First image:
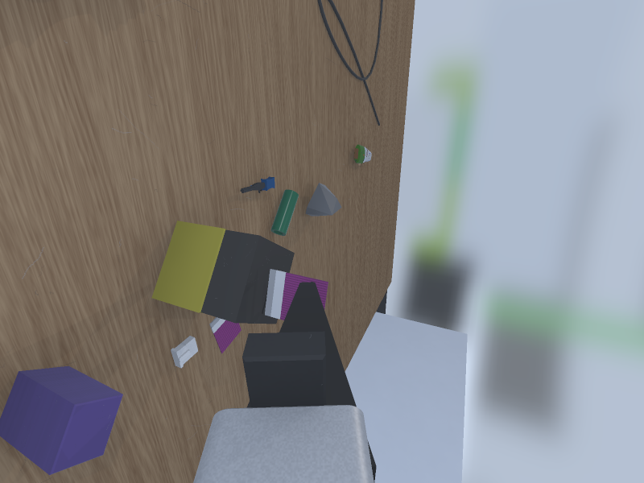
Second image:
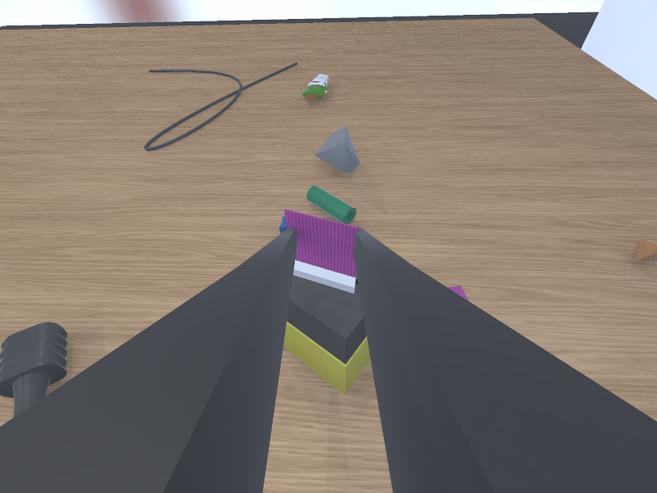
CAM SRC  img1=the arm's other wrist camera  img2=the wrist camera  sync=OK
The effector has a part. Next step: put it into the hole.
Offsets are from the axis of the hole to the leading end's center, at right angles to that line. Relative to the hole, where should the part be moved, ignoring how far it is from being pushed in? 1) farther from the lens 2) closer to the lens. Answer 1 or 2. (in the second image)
1

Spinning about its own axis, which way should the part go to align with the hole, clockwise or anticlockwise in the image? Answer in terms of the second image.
It should go clockwise.

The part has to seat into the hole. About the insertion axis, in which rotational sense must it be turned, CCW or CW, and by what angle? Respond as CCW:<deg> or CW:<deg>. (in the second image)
CW:17

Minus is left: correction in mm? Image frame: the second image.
8.3 mm

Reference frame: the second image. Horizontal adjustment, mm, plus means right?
8.3 mm

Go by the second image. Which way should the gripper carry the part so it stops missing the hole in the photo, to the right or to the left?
It should carry it to the right.

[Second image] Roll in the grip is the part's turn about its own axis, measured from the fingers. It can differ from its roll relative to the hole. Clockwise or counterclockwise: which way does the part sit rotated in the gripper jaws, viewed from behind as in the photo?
Clockwise
